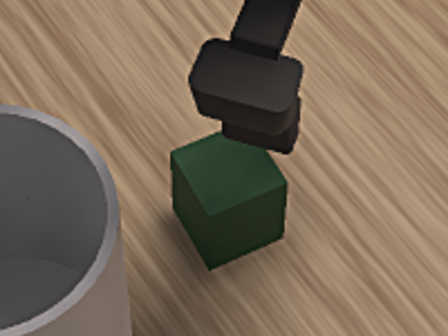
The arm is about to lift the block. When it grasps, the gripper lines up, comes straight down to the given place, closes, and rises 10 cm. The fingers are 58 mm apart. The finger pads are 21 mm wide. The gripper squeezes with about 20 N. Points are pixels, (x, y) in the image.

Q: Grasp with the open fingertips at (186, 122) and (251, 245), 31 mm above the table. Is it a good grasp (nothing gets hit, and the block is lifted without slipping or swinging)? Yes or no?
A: Yes
